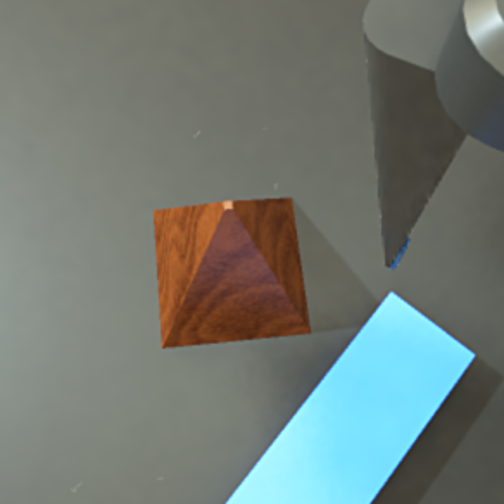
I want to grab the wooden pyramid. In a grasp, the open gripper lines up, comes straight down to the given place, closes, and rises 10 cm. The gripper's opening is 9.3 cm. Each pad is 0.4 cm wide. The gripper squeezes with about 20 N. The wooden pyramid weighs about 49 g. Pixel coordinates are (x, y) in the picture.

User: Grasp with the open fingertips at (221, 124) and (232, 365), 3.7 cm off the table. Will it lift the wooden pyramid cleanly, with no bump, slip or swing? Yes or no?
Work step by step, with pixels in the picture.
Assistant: Way in: clear.
The fingers overlap it by 3.0 cm from their tips.
Width at the pads: 2.7 cm
Once gripped, the pads press on it about 25° from head-on.
Weight: about 49 g
Center of mass: (229, 255), 0.1 cm horizontally from the middle of where it's gripped
The pads can hold that.
Answer: Yes
